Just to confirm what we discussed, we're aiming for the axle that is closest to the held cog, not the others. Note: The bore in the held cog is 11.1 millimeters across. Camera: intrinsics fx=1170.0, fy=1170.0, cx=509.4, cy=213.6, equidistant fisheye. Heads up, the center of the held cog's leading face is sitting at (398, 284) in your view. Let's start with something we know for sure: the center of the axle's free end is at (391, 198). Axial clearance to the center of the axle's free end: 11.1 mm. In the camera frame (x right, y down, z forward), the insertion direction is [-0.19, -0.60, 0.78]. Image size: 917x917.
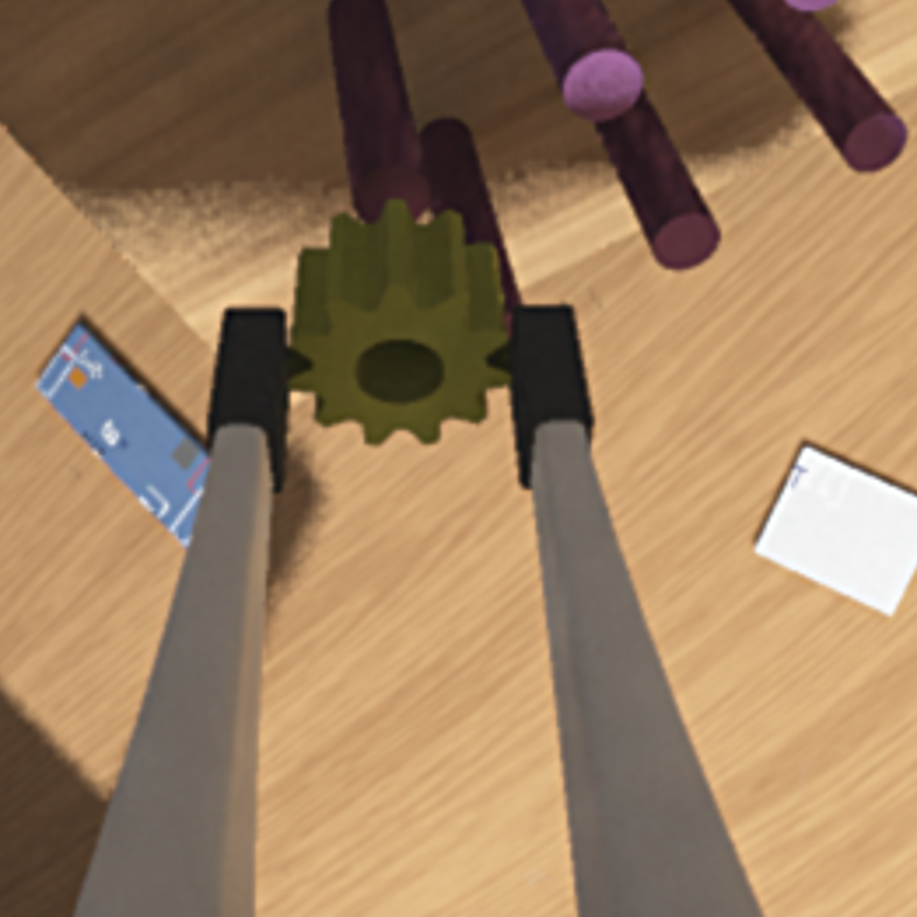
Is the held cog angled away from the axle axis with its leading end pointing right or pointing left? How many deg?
right, 6 degrees

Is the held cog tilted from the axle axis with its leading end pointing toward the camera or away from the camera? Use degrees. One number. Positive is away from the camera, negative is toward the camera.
1

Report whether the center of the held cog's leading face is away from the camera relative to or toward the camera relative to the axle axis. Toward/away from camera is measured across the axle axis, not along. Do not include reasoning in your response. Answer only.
away

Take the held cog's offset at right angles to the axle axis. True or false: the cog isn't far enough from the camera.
False
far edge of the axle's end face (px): (397, 229)
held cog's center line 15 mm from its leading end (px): (399, 364)
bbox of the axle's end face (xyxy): [352, 165, 430, 230]
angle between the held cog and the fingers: 0 degrees
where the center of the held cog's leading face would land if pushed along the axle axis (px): (388, 232)
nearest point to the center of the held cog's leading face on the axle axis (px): (401, 249)
